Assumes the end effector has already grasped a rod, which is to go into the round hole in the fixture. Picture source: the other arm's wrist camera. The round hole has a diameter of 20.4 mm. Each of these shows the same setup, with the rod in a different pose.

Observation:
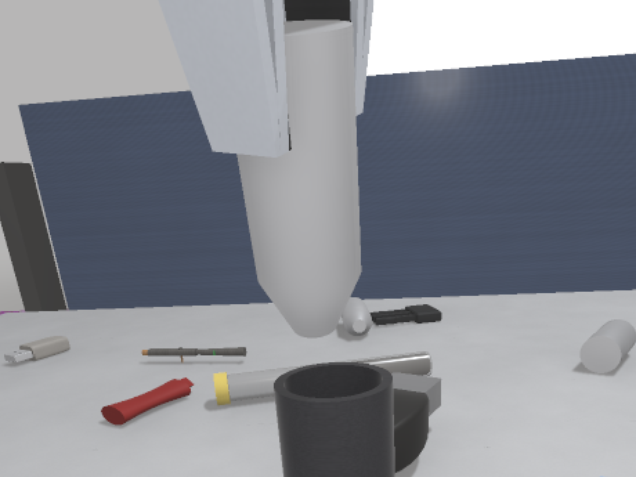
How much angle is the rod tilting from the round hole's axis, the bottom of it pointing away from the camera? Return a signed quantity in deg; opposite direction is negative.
+17
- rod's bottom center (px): [314, 326]

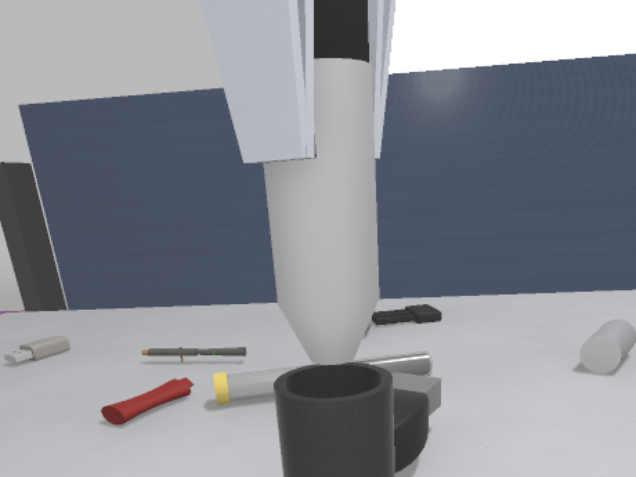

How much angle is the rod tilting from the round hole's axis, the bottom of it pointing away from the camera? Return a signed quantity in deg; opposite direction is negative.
0
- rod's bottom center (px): [332, 358]

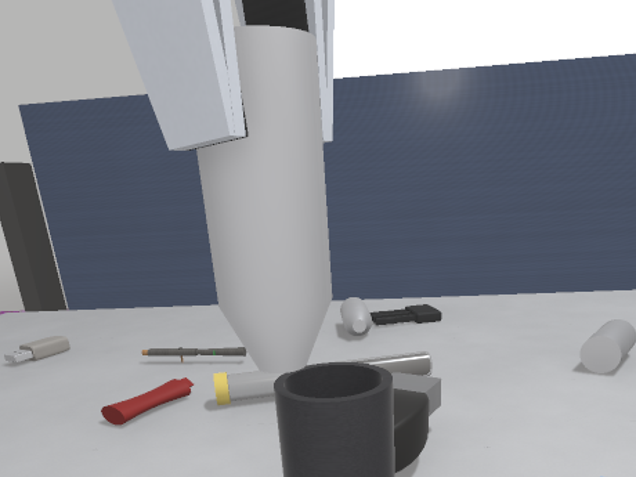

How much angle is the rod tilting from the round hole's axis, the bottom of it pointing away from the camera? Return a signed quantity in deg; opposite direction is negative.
0
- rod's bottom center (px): [282, 365]

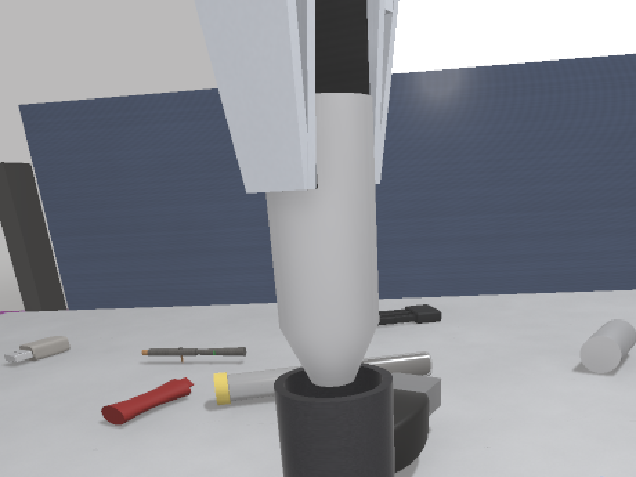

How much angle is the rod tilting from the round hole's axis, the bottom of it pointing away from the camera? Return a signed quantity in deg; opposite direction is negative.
0
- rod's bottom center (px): [333, 379]

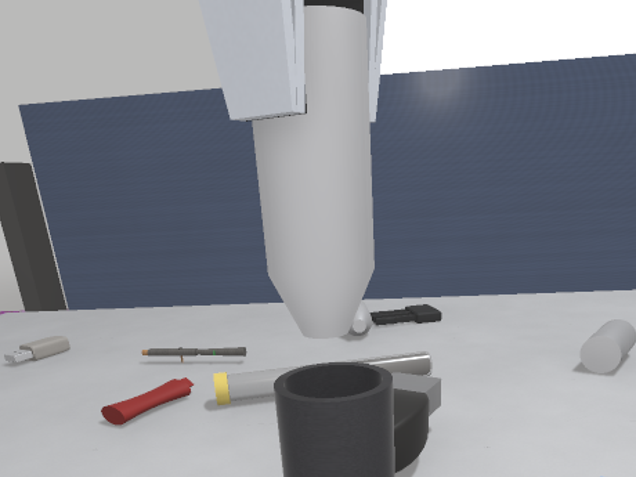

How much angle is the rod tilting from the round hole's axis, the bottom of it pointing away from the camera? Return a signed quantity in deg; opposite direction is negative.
0
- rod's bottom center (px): [325, 332]

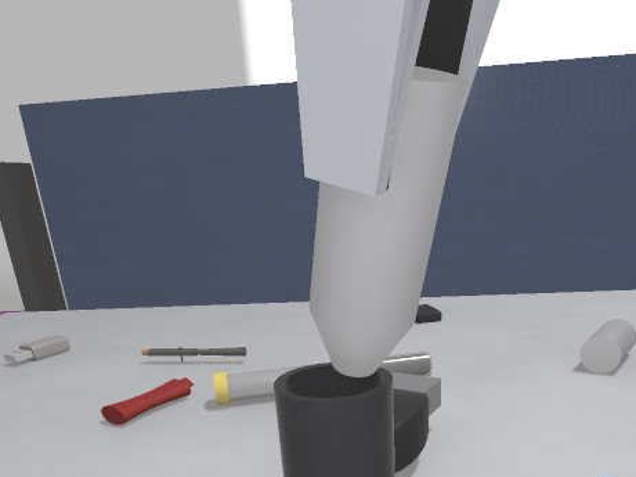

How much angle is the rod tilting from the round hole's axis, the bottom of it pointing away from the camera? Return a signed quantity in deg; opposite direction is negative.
+15
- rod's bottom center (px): [354, 364]

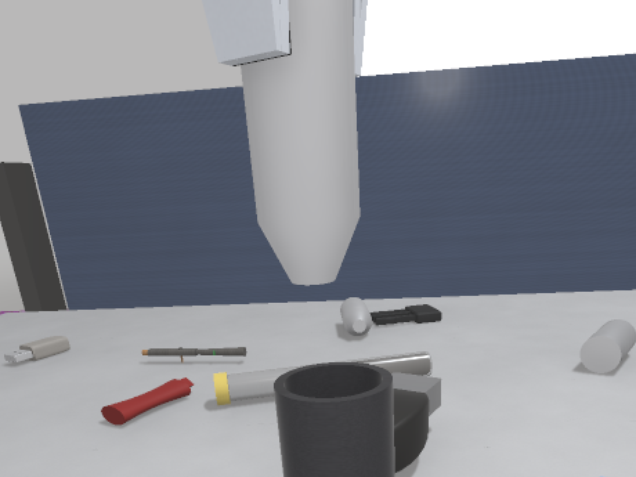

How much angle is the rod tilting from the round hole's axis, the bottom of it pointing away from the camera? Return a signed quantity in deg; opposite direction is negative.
+2
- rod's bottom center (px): [313, 280]

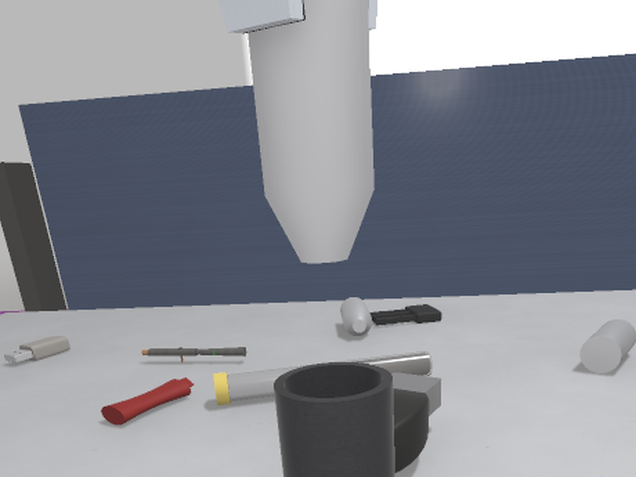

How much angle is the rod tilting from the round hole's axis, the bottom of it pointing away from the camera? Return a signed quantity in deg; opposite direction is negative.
0
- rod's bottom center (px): [324, 259]
